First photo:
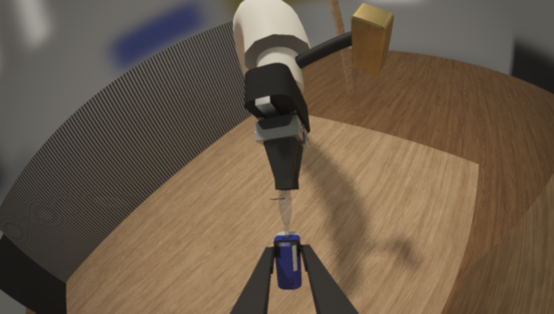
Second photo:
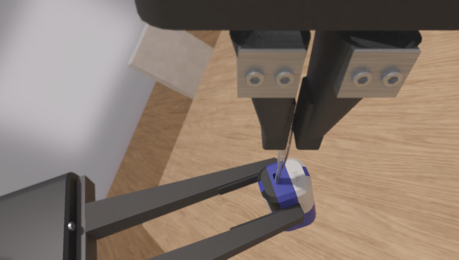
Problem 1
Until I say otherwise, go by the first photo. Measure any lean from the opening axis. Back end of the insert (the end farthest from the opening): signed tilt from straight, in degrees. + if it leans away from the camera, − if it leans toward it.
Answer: 16°

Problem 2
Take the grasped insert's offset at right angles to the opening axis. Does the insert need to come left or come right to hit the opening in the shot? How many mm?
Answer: Left, 2.7 mm

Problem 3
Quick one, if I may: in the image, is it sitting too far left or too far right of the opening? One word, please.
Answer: right

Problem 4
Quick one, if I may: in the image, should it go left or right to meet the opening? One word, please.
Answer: left
